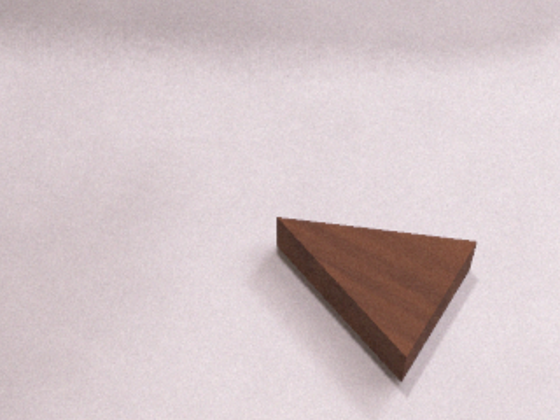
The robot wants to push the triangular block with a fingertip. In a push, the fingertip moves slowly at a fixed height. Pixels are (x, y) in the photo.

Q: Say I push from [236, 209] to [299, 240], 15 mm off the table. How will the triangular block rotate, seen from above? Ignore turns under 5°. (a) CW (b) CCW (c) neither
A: c
